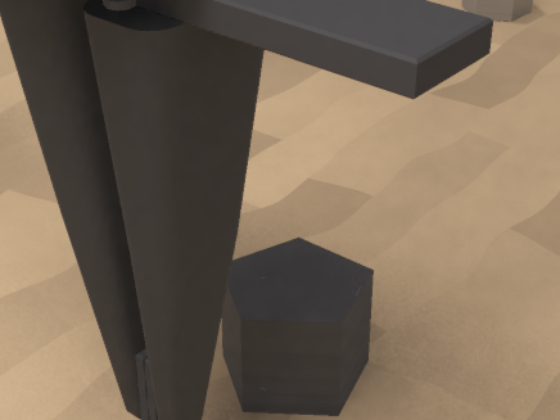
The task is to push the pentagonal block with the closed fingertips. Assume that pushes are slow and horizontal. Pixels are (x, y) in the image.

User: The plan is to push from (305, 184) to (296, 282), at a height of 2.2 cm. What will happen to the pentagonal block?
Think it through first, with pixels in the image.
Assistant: In the image, it goes mostly down.
The center of mass is at (294, 328). Projected to the push's height, it's at (294, 304).
The push's line passes through the center of mass.
Pushing down, through the center of mass, slides it with almost no turn.
Answer: It slides along with almost no turn.
